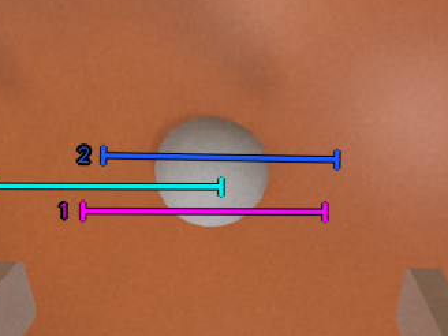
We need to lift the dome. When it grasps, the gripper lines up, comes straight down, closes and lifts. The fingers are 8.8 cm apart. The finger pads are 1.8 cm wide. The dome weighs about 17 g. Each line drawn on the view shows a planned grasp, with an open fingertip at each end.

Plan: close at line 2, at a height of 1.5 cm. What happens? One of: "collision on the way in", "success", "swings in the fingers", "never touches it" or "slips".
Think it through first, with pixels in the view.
Open fingertips: (103, 155) and (337, 159)
Way in: clear.
The fingers overlap it by 0.9 cm from their tips.
They meet a corner or a slope.
That's too steep for friction to hold.
Answer: slips
